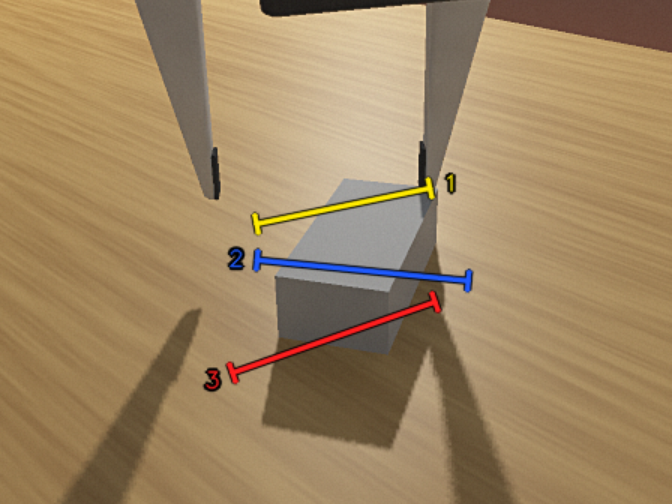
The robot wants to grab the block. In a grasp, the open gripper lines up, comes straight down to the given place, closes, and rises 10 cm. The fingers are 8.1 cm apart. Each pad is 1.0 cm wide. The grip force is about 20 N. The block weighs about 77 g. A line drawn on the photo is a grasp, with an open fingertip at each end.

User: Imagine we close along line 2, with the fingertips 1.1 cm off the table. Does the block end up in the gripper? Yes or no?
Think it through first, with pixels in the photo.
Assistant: Open fingertips: (257, 260) and (468, 280)
Way in: clear.
The fingers overlap it by 1.4 cm from their tips.
Width at the pads: 4.0 cm
Once gripped, the pads press on it head-on.
Weight: about 77 g
Center of mass: (363, 257), 0.7 cm horizontally from the middle of where it's gripped
The pads can hold that.
Answer: Yes
